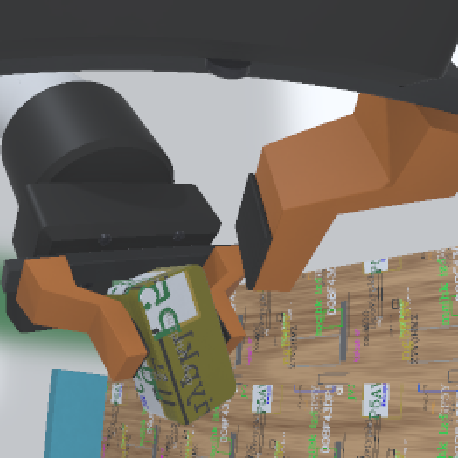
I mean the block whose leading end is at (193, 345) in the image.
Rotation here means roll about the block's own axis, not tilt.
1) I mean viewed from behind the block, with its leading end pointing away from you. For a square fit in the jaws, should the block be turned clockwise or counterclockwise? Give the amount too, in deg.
counterclockwise, 15°
